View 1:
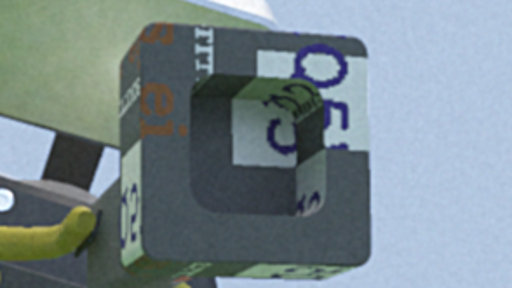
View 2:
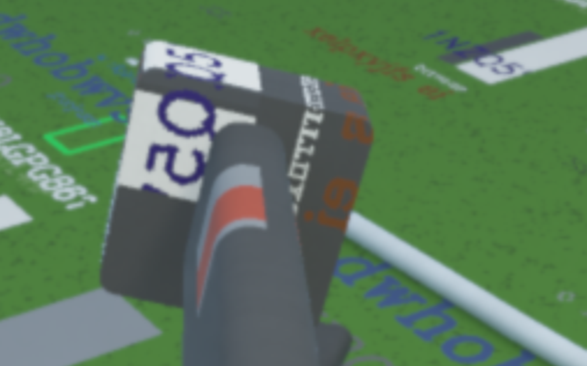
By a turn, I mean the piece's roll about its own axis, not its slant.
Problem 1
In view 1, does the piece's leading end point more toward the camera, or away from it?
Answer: Toward
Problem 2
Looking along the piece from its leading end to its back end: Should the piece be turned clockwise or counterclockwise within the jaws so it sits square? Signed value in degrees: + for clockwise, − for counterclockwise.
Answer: 16
